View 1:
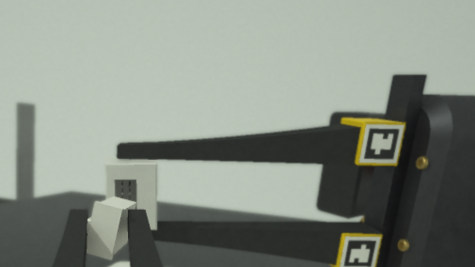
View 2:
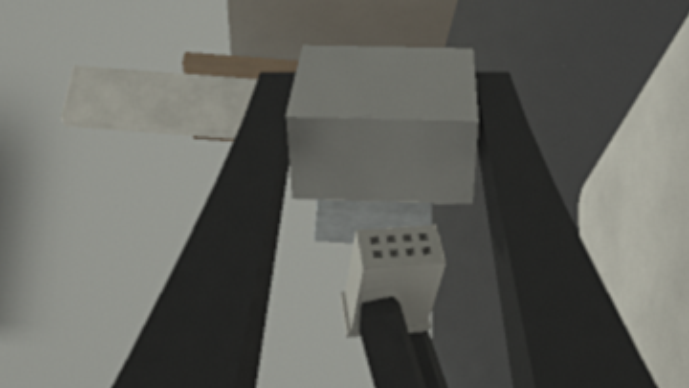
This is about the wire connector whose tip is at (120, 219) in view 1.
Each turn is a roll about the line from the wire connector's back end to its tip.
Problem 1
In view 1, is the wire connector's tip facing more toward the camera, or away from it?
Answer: away
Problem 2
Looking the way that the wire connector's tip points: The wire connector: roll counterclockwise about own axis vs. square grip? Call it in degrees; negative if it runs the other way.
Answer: -13
